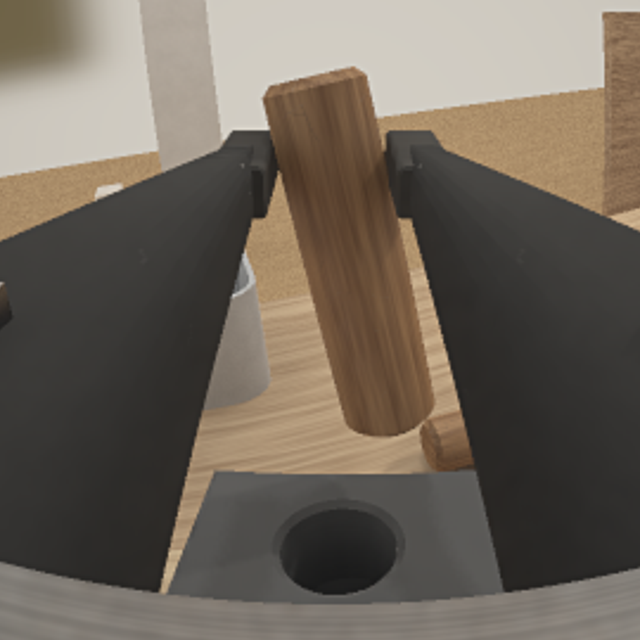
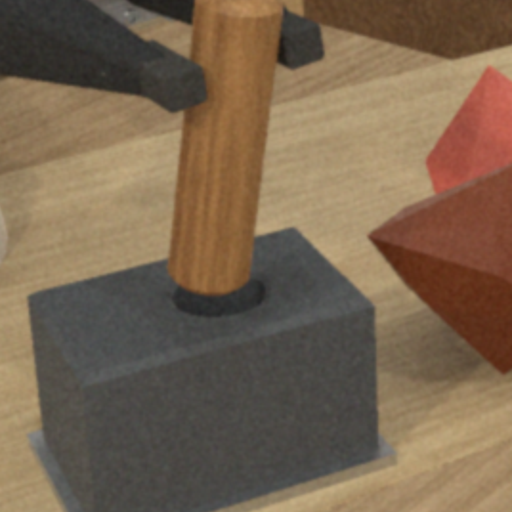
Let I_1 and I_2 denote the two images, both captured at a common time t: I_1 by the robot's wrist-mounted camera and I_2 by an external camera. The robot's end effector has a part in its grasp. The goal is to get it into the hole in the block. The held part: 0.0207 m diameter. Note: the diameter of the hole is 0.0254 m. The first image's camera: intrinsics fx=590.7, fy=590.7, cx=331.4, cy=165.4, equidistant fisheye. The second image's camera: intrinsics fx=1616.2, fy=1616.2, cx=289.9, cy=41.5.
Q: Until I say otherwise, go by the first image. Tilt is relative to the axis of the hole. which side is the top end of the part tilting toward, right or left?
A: left
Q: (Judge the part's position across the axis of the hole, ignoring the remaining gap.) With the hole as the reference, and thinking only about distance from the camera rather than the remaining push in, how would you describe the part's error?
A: Further from the camera than the target
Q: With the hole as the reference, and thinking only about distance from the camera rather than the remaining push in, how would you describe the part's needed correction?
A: Closer to the camera
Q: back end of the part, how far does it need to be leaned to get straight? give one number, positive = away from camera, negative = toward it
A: -5.1°
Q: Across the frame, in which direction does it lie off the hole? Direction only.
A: right
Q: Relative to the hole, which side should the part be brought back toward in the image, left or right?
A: Left
